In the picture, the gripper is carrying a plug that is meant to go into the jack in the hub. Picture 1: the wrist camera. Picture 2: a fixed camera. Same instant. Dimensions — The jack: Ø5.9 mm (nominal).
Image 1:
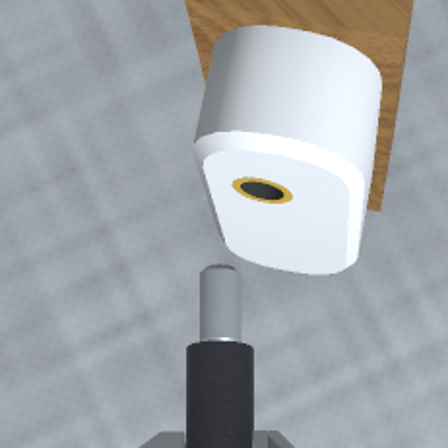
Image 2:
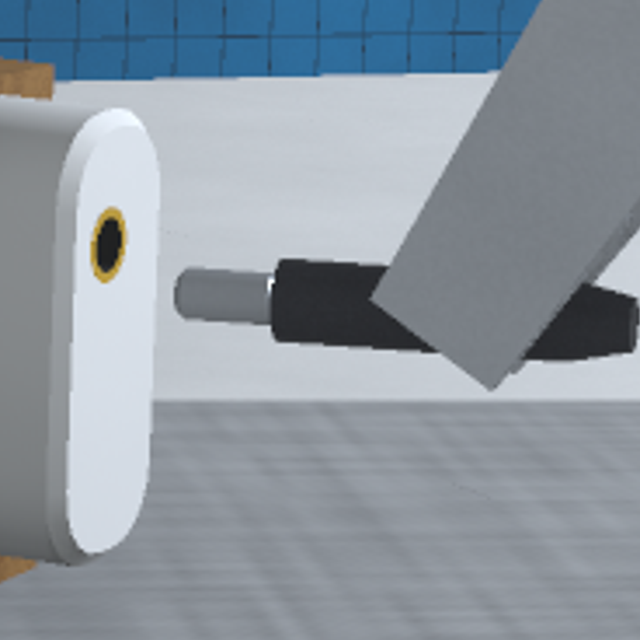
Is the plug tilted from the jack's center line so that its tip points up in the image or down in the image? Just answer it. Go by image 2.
Down
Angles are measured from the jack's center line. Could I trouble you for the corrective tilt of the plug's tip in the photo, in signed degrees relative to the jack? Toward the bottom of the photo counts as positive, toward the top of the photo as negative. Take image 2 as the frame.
-3°
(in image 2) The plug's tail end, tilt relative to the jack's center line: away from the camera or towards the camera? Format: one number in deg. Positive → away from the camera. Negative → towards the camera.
+10
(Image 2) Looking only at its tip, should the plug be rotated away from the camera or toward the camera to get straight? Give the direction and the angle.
Away from the camera, 10°
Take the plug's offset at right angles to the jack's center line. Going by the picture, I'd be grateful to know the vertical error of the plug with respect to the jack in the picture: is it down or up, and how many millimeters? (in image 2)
Down, 4.0 mm
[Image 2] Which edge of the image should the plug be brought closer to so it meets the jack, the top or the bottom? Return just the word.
top
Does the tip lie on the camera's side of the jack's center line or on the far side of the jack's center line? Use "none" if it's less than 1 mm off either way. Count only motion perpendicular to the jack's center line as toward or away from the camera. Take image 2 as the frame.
Camera's side
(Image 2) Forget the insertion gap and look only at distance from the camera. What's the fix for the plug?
Move it away from the camera.
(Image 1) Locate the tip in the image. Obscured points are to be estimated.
(220, 268)
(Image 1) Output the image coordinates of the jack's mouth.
(262, 190)
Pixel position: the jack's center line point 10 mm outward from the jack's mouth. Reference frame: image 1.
(248, 262)
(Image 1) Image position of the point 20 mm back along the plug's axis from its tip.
(220, 415)
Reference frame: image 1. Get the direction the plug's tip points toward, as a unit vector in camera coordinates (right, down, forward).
[-0.02, -0.99, 0.17]
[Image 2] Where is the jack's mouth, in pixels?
(108, 245)
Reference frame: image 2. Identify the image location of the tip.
(178, 292)
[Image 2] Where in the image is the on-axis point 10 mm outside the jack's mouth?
(192, 255)
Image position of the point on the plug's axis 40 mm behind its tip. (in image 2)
(551, 319)
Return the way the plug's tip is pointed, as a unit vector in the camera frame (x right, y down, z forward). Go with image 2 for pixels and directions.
[-0.99, -0.07, 0.15]
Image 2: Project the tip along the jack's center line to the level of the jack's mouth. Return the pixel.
(89, 281)
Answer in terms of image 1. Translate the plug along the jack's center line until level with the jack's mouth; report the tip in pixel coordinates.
(235, 195)
